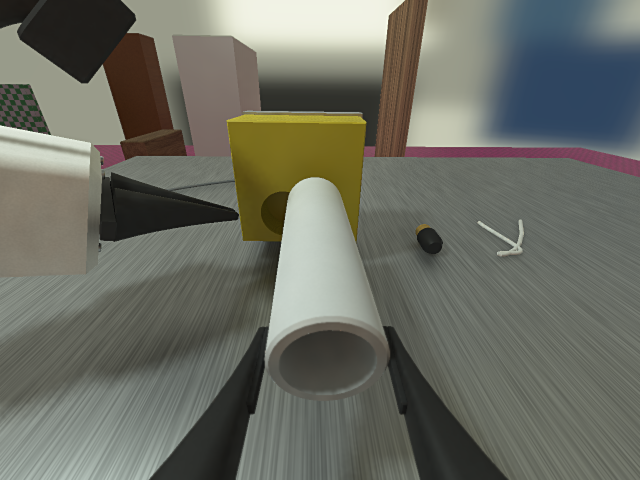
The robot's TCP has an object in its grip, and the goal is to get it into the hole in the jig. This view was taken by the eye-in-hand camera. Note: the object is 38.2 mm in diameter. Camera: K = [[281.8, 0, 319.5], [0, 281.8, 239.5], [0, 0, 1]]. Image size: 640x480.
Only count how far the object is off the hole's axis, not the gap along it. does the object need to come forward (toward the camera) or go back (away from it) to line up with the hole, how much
back, 24.1 mm
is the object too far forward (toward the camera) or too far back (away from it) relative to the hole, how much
too far forward, 24.1 mm
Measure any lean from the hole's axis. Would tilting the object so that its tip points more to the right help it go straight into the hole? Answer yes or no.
yes
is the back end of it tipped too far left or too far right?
right
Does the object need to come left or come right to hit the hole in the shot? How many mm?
Left, 19.8 mm
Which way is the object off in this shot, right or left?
It's off to the right.
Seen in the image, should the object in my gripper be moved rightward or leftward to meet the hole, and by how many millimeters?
Leftward, 19.8 mm
